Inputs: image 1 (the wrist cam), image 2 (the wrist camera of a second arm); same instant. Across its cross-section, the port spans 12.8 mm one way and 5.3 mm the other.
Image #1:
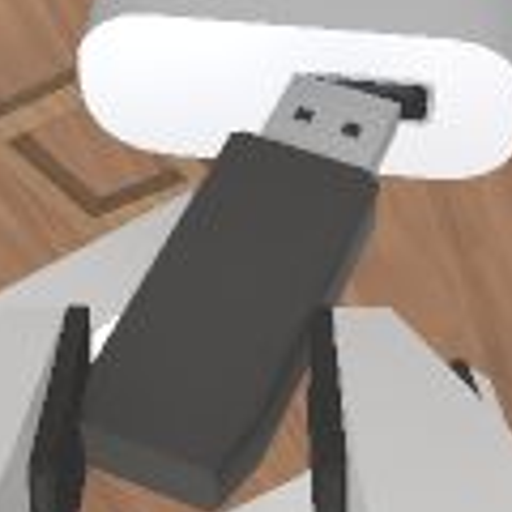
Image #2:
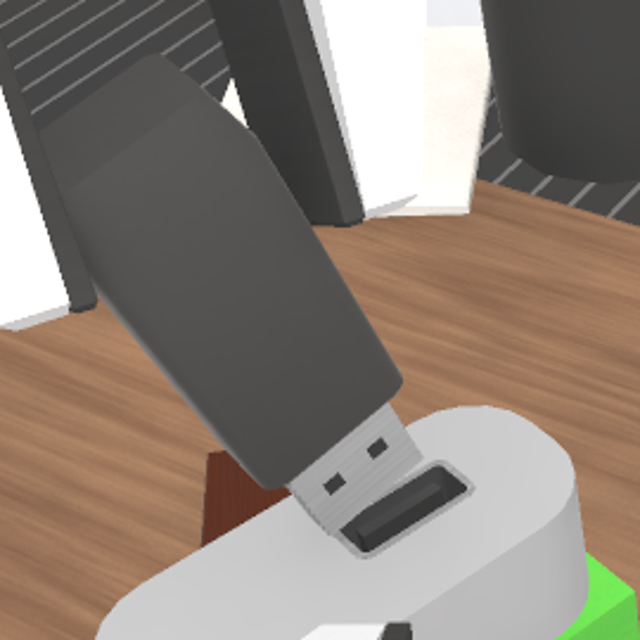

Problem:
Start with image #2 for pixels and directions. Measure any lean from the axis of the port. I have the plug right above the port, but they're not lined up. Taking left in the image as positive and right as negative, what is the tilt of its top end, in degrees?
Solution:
13°
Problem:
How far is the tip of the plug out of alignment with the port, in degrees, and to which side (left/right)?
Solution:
13 degrees, right
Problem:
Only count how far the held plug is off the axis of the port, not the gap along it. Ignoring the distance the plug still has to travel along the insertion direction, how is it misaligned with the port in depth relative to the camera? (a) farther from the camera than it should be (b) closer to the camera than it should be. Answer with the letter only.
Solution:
a
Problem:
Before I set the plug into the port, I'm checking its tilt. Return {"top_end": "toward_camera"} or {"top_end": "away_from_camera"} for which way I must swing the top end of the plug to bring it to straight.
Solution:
{"top_end": "away_from_camera"}
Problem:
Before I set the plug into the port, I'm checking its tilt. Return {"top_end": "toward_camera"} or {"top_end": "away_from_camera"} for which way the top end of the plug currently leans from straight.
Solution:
{"top_end": "toward_camera"}
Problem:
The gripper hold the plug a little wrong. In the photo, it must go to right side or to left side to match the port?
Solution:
Right side
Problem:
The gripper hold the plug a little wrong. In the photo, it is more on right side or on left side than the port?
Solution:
Left side
